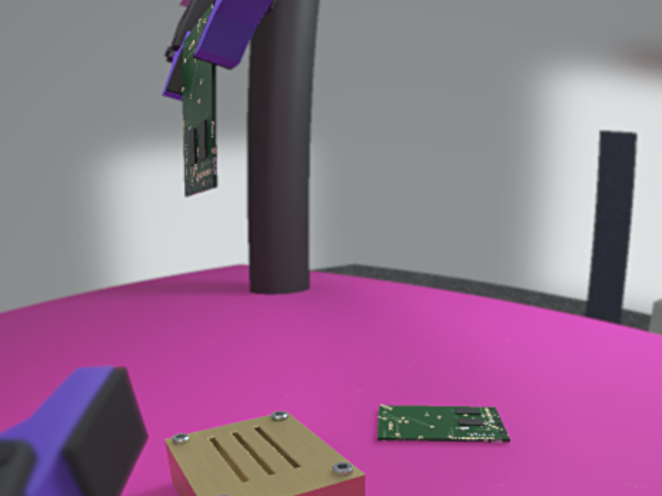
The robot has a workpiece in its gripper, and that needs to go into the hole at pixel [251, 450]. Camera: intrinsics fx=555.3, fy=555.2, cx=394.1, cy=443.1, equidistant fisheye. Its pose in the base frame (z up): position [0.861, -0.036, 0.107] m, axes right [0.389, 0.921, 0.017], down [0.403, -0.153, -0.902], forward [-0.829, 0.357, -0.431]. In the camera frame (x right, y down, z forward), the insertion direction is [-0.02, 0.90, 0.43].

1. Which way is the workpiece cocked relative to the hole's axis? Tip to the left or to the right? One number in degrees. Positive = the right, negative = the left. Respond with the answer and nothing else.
0
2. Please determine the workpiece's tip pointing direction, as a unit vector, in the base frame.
[0.04, 0.00, -1.00]
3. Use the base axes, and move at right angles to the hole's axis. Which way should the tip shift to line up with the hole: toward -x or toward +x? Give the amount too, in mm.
+x, 10 mm
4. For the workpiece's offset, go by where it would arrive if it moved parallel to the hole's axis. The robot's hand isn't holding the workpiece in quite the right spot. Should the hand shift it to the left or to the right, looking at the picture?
It should shift it to the right.
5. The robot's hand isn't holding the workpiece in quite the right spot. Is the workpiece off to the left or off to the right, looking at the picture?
It's off to the left.
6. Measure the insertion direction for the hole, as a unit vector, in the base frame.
[0.00, 0.00, -1.00]
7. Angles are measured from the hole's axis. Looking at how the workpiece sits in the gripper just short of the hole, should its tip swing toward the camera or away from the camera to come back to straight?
Its tip should swing 2° away from the camera.
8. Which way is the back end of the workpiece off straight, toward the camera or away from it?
Away from the camera, by 2°.
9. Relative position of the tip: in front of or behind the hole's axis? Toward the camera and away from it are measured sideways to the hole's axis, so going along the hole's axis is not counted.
Behind
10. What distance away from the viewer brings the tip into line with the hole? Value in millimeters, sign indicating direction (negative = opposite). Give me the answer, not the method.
-9
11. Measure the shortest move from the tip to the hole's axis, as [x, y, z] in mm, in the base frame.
[10.1, 10.5, 0.0]
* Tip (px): (199, 192)
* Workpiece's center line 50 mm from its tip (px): (198, 50)
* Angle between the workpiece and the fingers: 19 degrees
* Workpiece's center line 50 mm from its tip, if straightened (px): (199, 48)
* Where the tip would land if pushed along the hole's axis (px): (219, 444)
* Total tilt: 2 degrees
